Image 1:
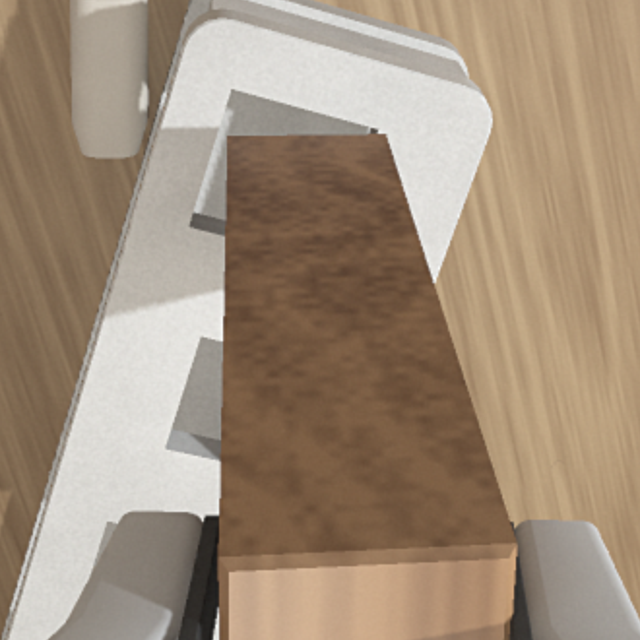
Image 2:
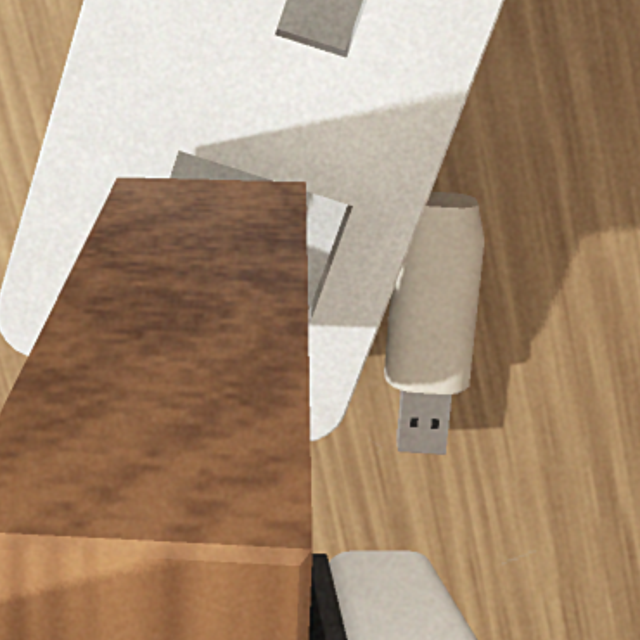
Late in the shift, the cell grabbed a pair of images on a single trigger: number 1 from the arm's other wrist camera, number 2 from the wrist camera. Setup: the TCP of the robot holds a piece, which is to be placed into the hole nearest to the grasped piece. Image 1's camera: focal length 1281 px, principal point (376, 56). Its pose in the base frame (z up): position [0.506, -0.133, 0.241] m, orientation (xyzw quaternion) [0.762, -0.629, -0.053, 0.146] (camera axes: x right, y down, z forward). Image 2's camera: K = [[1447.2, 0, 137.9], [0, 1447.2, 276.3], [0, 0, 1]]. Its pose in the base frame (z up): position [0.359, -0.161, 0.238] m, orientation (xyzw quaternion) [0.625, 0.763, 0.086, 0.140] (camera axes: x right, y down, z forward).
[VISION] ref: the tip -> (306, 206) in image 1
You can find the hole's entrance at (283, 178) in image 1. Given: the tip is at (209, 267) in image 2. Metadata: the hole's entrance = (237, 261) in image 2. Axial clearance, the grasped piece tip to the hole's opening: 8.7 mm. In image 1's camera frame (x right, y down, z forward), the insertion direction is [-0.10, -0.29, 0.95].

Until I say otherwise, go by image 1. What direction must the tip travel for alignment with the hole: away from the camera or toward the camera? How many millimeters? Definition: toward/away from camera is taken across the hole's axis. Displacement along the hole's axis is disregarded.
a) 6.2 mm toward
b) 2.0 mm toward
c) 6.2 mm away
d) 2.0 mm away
b
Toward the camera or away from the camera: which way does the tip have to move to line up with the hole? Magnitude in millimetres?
Toward, 2.0 mm
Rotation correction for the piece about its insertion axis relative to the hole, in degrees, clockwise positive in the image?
+17
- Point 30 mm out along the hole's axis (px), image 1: (290, 252)
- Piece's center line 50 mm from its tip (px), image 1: (325, 357)
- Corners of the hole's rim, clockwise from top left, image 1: (231, 88), (378, 129), (332, 263), (188, 227)
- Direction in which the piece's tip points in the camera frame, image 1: [-0.10, -0.29, 0.95]
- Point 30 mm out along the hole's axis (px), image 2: (227, 329)
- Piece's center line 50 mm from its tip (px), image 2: (183, 403)
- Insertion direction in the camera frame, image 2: [0.11, -0.31, 0.95]
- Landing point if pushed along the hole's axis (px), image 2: (213, 250)
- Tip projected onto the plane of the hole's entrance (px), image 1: (303, 186)
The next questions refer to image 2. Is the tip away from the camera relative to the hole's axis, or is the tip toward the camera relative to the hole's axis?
Toward
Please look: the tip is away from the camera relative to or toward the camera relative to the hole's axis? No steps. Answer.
Toward
